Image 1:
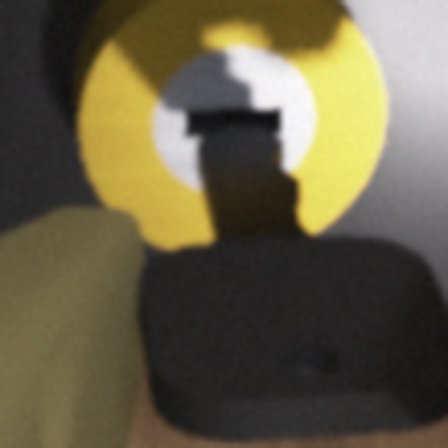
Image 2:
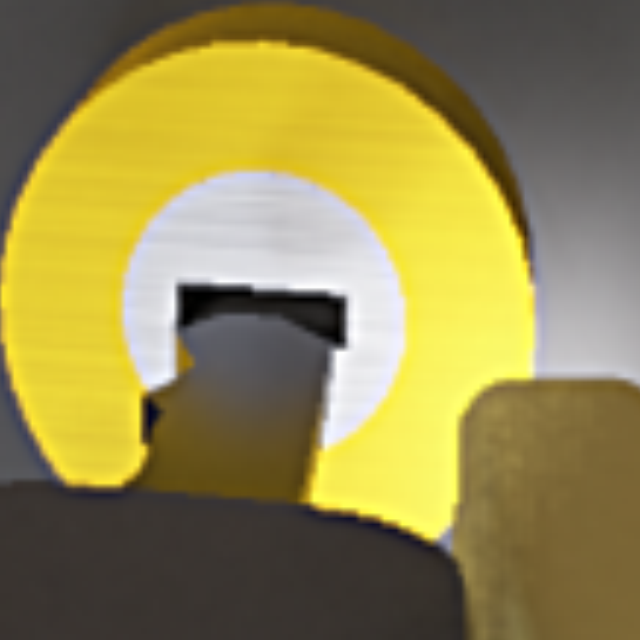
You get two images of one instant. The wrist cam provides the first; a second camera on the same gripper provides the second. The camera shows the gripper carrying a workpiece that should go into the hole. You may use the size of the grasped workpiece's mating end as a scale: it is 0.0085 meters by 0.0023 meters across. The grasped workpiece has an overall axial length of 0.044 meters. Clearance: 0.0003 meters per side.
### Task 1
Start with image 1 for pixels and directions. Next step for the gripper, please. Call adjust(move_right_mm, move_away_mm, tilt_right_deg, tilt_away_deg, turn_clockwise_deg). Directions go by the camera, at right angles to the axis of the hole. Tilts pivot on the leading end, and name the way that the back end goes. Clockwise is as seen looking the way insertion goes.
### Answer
adjust(-0.1, 0.0, 0, 0, 0)

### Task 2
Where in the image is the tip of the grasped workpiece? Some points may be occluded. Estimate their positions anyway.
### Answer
(239, 138)

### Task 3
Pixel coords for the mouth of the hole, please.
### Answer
(234, 122)

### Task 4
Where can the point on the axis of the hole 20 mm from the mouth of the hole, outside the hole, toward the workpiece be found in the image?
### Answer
(265, 227)

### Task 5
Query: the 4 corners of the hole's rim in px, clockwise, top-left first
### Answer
(184, 109), (284, 106), (283, 135), (183, 139)

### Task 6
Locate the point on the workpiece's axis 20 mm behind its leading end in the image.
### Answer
(272, 246)

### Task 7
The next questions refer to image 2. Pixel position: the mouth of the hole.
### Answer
(262, 314)

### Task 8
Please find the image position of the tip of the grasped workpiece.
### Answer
(253, 338)

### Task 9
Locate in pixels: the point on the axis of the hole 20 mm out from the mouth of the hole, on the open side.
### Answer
(209, 479)

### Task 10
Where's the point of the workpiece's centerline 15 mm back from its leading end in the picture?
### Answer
(213, 464)

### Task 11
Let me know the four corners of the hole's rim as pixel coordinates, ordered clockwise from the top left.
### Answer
(175, 279), (350, 292), (349, 349), (174, 335)

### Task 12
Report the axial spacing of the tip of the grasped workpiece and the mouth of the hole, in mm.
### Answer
3

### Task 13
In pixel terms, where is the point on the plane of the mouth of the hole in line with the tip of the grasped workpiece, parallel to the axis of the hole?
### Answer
(260, 314)

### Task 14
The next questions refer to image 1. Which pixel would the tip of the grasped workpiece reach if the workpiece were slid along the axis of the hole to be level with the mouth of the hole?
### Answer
(234, 122)

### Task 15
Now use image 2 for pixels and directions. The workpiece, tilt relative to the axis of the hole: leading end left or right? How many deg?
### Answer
0 degrees
